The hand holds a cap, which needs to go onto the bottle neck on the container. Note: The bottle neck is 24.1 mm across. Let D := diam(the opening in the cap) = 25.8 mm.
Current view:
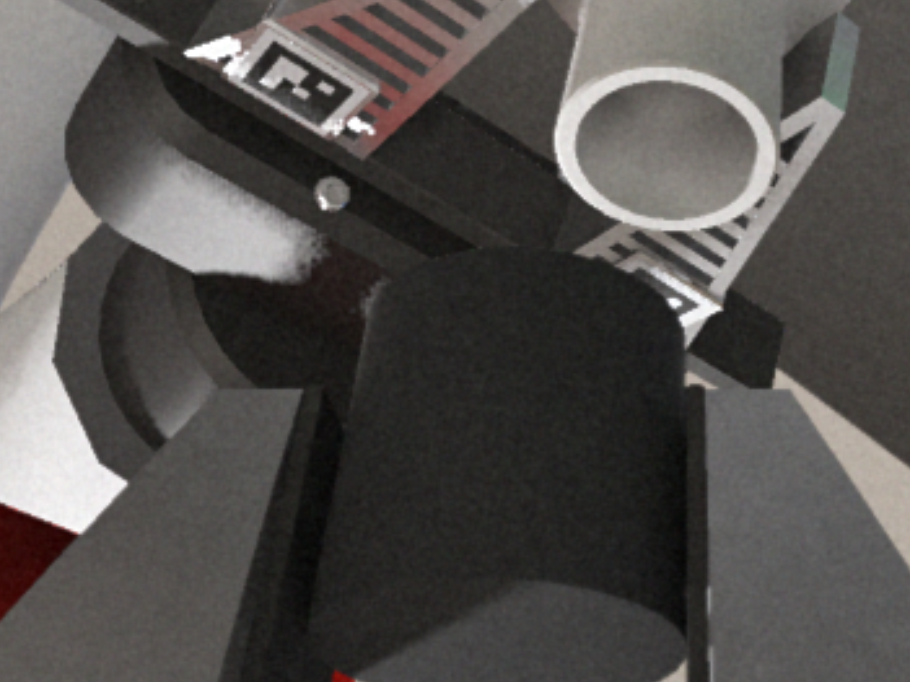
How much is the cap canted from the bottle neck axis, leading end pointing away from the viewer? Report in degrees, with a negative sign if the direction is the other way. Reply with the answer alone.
-7
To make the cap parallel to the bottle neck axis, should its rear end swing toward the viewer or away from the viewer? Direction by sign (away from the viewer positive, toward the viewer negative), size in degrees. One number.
-7
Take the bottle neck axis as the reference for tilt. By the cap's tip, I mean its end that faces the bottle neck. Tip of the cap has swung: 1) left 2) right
1
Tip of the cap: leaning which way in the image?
Left
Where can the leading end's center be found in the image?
[528, 338]
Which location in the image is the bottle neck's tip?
[666, 153]
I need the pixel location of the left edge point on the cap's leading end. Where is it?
[367, 325]
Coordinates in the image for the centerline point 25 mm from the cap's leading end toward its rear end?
[502, 615]
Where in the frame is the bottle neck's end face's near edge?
[684, 69]
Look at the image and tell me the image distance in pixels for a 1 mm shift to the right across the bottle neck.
9.4
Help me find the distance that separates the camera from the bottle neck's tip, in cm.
12.8 cm
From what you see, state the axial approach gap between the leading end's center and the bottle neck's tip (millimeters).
26.6 mm
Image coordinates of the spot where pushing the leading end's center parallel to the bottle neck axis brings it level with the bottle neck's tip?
[569, 146]
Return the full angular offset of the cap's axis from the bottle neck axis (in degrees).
9 deg
